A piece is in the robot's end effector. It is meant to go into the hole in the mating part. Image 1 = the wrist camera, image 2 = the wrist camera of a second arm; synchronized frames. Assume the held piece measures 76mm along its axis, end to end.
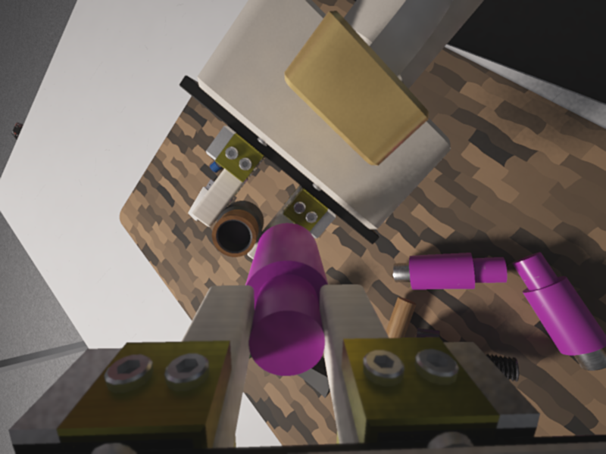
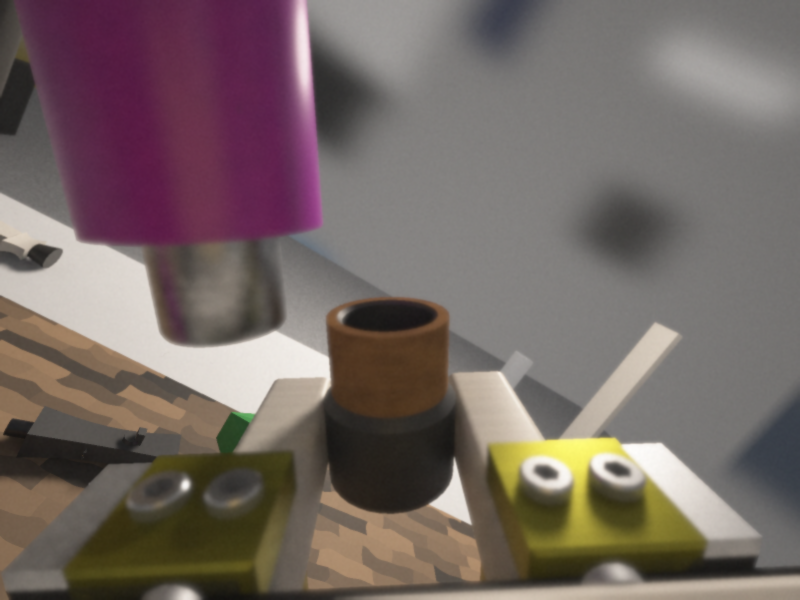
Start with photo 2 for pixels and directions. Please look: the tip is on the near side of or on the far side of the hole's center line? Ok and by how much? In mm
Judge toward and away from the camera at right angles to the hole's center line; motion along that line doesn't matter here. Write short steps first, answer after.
Photo 2: tip at (227, 325), hole at (387, 314)
Photo 1: tip at (287, 243), hole at (234, 236)
Let g be the gap along the axis, d the offset away from photo 2's camera, and s the offset to the right in photo 2
s ≈ -23.8 mm
In photo 2 it looks -0.9 mm out along the axis: 0.95 g + 0.32 d + 0.06 s = -0.9
In photo 1 it looks -9.4 mm out along the axis: 0.34 g + 0.94 d + 0.04 s = -9.4
Solving: g = 4.1 mm, d = -10.5 mm
Final answer: near side, 10.5 mm
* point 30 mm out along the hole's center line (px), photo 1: (221, 259)
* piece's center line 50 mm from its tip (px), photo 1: (287, 292)
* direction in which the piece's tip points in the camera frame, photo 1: [-0.05, -0.28, 0.96]
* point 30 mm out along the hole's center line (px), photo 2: (383, 125)
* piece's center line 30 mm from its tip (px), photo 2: (188, 71)
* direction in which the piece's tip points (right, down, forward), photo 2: [0.01, 0.95, 0.31]
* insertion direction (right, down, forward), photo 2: [0.01, 0.95, 0.31]
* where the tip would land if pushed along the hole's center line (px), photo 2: (231, 352)
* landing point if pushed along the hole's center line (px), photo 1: (287, 240)

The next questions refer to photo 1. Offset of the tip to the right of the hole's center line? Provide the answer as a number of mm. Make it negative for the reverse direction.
25.5

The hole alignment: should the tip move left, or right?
left

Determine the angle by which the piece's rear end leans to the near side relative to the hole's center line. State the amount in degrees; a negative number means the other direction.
0
